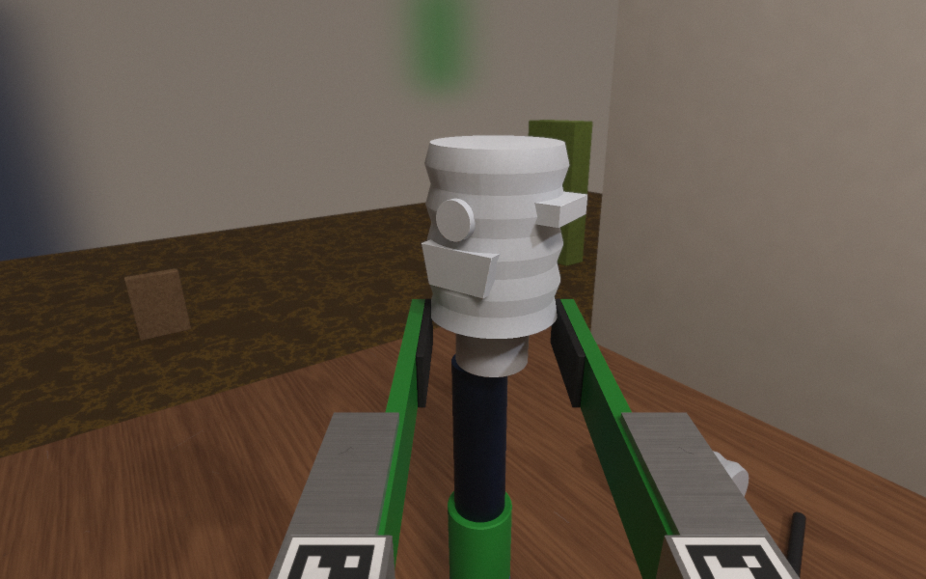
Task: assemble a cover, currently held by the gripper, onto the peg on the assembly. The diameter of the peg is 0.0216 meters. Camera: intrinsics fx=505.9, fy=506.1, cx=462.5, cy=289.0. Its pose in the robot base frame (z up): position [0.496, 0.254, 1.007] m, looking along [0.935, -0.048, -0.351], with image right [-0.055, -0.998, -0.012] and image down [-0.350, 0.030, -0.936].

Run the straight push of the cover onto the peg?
No. Move the cover 4.5 mm left and 4.1 mm away from the camera. Then guide it straight on.
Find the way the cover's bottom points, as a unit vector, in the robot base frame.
[0.03, 0.01, -1.00]
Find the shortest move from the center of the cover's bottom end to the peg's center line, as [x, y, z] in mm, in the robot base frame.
[4.5, 4.1, 0.0]
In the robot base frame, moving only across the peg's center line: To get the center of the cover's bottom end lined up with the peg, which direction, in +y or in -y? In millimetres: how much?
+y, 4.1 mm
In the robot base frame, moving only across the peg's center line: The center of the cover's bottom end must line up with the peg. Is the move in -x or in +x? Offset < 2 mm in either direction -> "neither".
+x
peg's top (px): (479, 360)
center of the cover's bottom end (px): (491, 358)
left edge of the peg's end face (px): (451, 359)
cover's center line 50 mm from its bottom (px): (494, 227)
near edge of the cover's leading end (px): (491, 377)
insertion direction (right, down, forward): [0.01, 0.94, 0.35]
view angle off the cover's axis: 60 degrees
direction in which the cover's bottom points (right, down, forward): [0.00, 0.93, 0.37]
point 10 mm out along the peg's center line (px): (479, 336)
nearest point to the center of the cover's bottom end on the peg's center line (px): (479, 353)
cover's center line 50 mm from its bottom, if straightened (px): (492, 226)
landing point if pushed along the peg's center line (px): (491, 365)
